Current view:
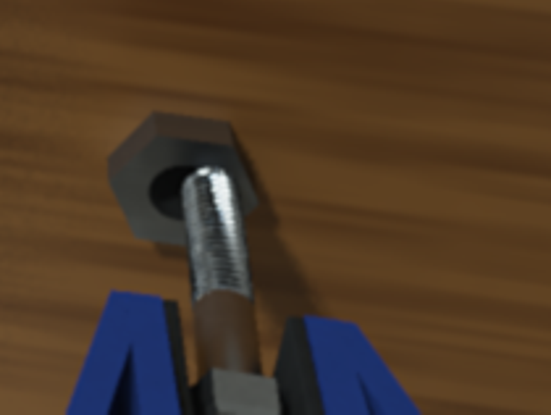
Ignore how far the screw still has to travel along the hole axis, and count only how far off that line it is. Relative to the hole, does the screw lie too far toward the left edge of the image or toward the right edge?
It lies too far toward the right edge.
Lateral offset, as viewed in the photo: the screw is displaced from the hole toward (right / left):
Right
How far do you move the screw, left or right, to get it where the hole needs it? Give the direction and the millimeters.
2.4 mm left
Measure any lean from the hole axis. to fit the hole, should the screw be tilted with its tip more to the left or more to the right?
left
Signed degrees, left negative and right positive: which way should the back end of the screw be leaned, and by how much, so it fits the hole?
+1.5°
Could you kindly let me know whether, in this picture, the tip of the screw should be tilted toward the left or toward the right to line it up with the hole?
The tip should be tilted toward the left.
